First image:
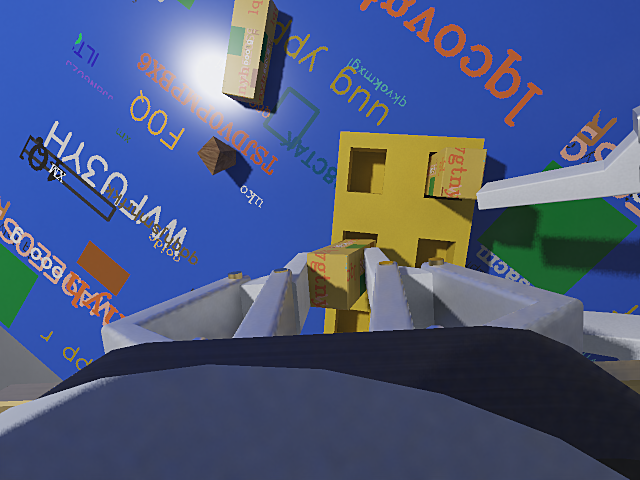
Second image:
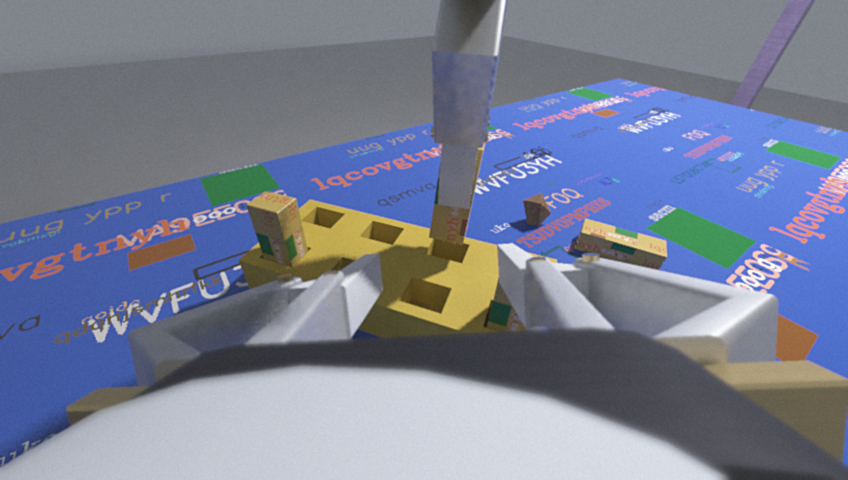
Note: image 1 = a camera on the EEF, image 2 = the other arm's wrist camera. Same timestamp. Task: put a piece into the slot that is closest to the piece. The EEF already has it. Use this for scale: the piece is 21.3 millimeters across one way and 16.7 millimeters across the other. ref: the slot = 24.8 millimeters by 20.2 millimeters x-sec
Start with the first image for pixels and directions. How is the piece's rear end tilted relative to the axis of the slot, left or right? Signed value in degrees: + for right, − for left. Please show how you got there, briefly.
Tip at (361, 258)
50 mm back along its center line: (333, 277)
If it were straight, that would be at (354, 284)
The difference has a component of 21.1 px left
At about 2.46 px/mm, that's 21.1 / 2.46 = 8.6 mm
Its rear end leans asin(8.6 / 50) = 10° that way, so its tip points right
So: -10
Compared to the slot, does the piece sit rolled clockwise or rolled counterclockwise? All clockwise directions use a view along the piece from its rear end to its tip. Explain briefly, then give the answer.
Across its tip, its midline runs from (361, 240) to (361, 277)
Matched to the slot, that would run from (363, 240) to (359, 276)
So it's rolled about 6° counterclockwise
So: counterclockwise
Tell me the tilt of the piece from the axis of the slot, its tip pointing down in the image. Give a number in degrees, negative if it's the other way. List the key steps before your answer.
Tip at (361, 258)
50 mm back along its center line: (333, 277)
If it were straight, that would be at (354, 284)
The difference has a component of 5.8 px up in the image
At about 2.39 px/mm, that's 5.8 / 2.39 = 2.4 mm
Its rear end leans asin(2.4 / 50) = 3° that way, so its tip points down in the image
So: 3
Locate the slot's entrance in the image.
(358, 253)
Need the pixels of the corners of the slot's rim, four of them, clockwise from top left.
(343, 230), (378, 234), (373, 275), (339, 271)
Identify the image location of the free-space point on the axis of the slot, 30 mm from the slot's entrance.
(354, 264)
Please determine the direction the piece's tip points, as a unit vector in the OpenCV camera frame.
[0.34, -0.10, 0.94]
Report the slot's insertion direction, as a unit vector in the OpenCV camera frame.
[0.17, -0.15, 0.97]
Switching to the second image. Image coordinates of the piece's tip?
(447, 235)
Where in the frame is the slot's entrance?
(447, 249)
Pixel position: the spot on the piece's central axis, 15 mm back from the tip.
(451, 214)
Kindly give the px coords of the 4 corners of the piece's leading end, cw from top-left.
(434, 226), (465, 233), (462, 245), (429, 237)
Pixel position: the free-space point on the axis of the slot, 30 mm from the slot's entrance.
(451, 211)
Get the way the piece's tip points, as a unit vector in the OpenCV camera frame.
[-0.12, 0.86, 0.49]
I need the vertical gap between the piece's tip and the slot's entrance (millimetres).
12.9 mm
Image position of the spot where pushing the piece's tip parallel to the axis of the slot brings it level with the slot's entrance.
(446, 251)
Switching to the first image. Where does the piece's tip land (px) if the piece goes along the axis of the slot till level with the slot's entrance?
(362, 254)
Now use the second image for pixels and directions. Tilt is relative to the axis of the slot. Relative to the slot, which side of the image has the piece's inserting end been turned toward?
Left
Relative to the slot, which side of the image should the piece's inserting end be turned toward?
Right
